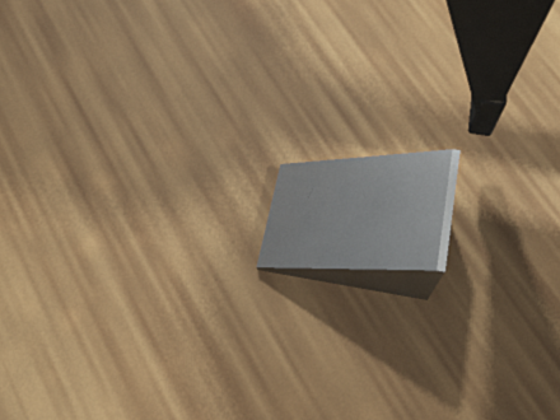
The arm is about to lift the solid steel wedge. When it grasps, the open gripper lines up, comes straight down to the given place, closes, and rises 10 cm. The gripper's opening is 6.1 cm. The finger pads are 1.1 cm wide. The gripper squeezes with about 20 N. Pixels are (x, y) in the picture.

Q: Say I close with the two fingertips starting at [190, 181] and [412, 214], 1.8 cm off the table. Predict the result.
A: A finger hits the solid steel wedge on the way in.
